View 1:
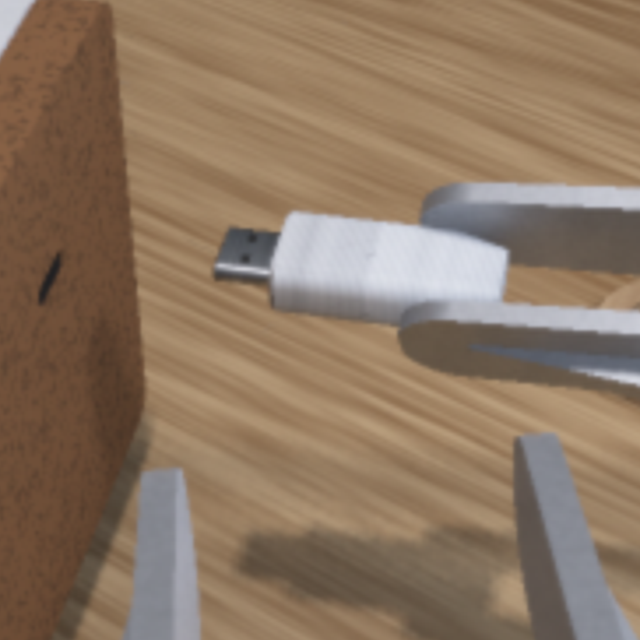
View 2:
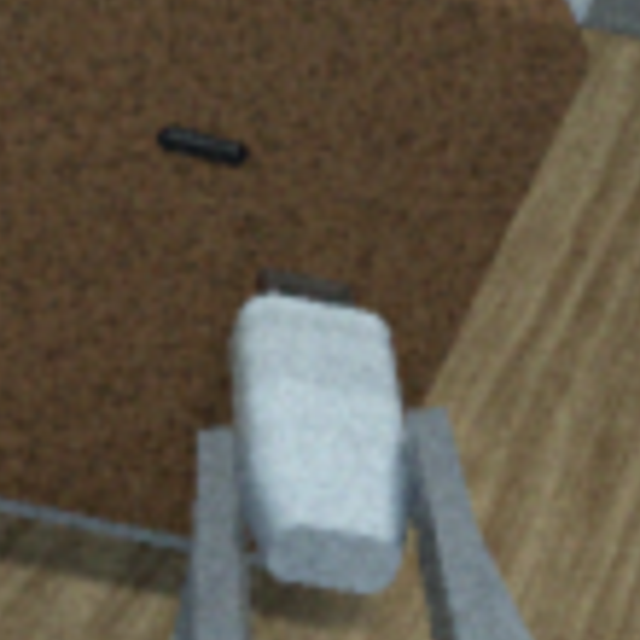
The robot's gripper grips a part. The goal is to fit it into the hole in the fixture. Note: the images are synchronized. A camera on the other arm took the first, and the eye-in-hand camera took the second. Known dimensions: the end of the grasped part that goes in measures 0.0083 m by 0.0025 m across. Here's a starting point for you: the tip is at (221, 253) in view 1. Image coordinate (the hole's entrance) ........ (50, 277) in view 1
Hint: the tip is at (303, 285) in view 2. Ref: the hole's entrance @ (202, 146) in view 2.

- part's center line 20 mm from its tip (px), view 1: (392, 274)
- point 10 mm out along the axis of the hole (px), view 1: (134, 288)
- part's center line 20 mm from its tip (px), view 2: (320, 441)
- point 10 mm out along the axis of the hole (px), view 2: (205, 207)
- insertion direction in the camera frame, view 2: [-0.01, -0.61, 0.80]
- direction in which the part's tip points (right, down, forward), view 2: [-0.01, -0.61, 0.79]
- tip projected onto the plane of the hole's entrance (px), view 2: (290, 170)
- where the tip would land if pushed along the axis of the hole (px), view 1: (72, 235)

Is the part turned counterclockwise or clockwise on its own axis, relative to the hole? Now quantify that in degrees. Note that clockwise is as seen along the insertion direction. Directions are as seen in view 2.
4 deg counterclockwise

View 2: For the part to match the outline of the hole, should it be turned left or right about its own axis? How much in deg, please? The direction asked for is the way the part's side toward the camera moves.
4 deg right

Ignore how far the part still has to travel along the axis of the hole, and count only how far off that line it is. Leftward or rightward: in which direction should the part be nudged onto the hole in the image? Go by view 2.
Leftward

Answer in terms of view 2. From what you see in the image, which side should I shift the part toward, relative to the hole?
The left

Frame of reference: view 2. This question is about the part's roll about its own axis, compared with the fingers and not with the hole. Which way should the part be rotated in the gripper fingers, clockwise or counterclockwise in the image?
Counterclockwise

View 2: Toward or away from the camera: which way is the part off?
Away from the camera

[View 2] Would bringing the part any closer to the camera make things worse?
No

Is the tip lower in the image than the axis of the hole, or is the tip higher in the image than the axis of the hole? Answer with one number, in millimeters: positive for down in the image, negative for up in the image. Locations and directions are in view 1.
-5.2
